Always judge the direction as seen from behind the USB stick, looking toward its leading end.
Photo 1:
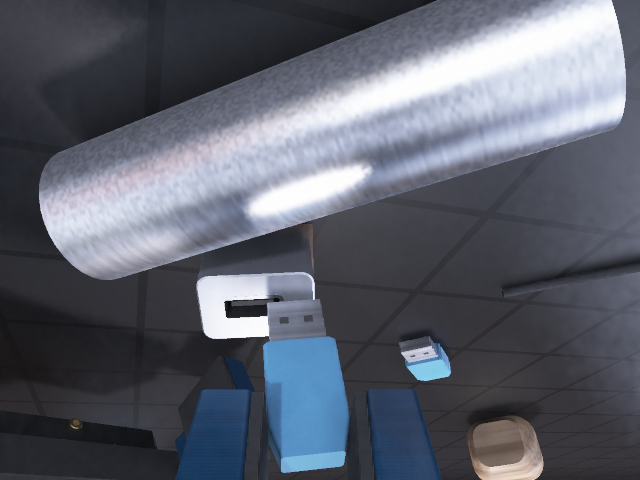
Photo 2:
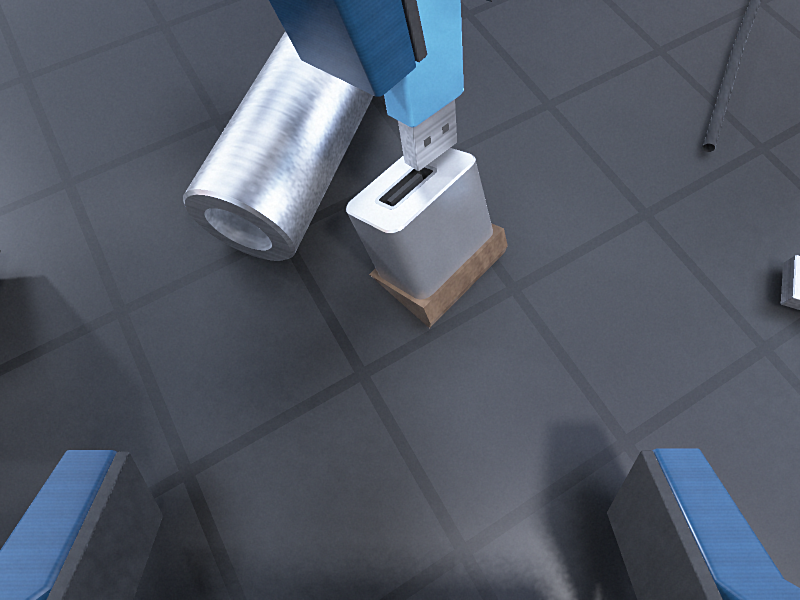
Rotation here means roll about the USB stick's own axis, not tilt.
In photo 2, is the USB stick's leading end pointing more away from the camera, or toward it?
Away
